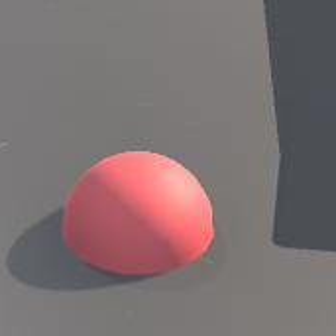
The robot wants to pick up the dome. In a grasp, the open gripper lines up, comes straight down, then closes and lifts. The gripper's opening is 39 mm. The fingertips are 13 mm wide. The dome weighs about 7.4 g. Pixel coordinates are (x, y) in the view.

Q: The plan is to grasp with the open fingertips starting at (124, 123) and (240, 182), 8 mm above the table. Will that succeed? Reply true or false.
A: false
